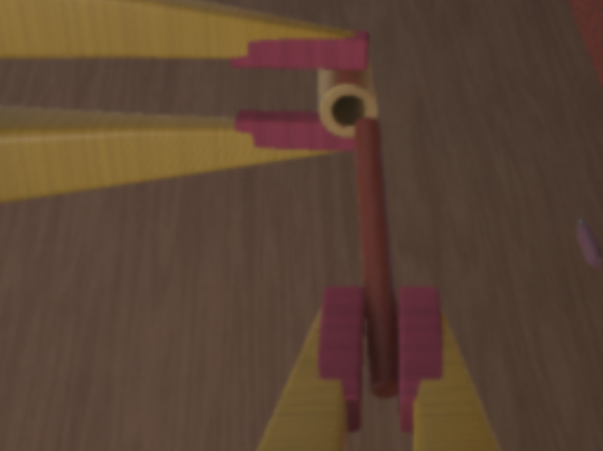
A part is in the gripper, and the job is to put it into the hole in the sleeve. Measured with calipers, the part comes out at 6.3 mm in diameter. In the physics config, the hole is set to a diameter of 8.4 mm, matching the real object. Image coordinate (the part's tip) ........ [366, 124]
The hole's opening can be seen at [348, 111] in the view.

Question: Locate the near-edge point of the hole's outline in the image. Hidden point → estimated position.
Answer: [346, 96]
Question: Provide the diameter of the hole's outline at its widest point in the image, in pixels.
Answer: 34
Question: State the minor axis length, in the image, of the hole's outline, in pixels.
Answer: 31
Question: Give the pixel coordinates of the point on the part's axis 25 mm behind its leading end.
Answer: [373, 207]
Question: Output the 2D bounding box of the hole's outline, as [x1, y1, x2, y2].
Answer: [331, 96, 365, 127]
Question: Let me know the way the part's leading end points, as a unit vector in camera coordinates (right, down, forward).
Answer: [-0.07, -0.75, 0.66]
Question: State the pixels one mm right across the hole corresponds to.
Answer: 4.1
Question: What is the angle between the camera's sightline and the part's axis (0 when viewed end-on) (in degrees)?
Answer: 45
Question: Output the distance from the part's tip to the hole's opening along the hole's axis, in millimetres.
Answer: 11.6
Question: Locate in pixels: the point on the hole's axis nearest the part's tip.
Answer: [351, 132]
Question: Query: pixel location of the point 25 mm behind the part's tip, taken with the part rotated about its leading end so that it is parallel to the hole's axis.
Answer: [374, 174]
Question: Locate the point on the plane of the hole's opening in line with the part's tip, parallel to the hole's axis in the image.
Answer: [363, 104]
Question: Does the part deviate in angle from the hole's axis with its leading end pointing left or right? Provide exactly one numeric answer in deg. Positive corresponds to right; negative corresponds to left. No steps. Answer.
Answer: 3
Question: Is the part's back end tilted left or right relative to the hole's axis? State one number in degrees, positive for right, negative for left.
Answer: -3
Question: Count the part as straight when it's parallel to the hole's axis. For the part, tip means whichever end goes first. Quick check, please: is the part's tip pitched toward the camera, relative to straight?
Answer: Yes
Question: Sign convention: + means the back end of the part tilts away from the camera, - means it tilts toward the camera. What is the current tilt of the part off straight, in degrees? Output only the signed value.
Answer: +20
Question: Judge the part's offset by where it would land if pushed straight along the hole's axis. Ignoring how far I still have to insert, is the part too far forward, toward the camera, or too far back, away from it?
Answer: It's too far forward.
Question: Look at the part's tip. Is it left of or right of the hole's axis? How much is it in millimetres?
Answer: 3.8 mm right
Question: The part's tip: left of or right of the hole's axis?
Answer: Right
